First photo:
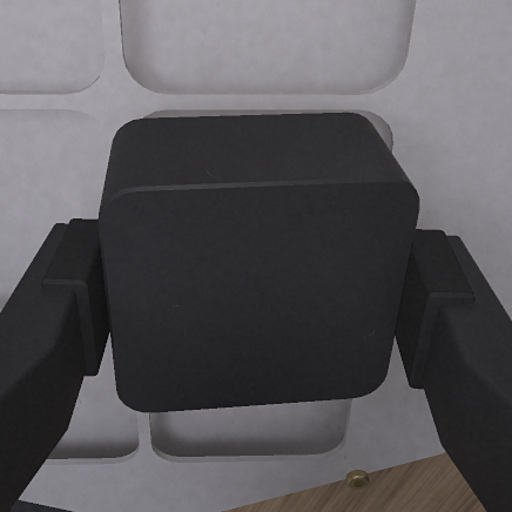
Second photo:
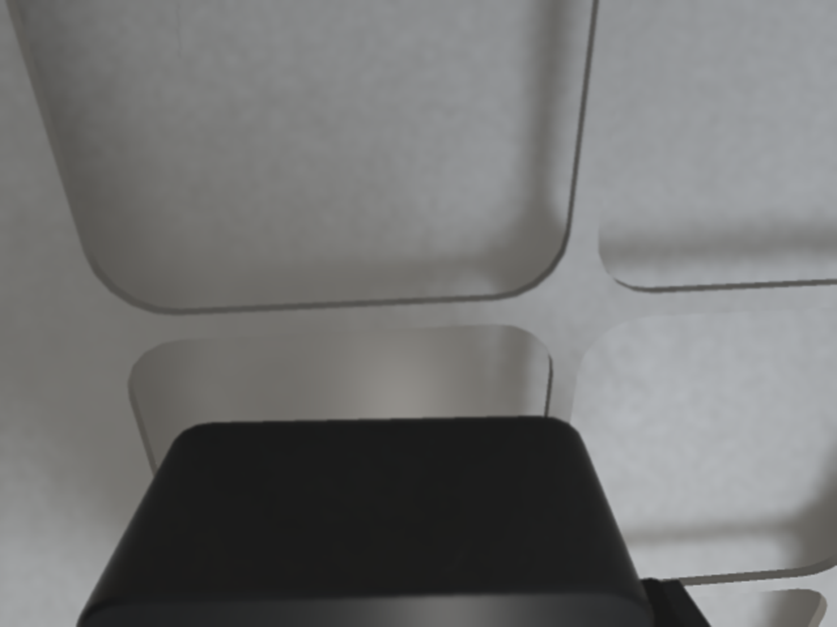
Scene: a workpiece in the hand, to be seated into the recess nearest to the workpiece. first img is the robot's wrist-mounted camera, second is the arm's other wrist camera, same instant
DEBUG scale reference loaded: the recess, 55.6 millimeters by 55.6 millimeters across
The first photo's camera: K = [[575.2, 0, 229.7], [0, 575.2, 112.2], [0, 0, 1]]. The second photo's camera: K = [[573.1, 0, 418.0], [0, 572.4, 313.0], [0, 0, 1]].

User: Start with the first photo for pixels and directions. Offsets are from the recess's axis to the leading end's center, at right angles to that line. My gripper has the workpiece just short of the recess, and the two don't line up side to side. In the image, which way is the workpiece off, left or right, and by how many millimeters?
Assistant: Left, 3.3 mm
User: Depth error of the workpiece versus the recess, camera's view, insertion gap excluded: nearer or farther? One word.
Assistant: nearer
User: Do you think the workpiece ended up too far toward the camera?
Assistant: Yes
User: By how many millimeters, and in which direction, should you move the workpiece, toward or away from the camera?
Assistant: 5.6 mm away from the camera
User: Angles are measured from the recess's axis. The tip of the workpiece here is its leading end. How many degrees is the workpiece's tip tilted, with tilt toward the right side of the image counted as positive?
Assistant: -4°
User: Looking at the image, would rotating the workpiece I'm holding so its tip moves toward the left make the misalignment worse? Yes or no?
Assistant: Yes
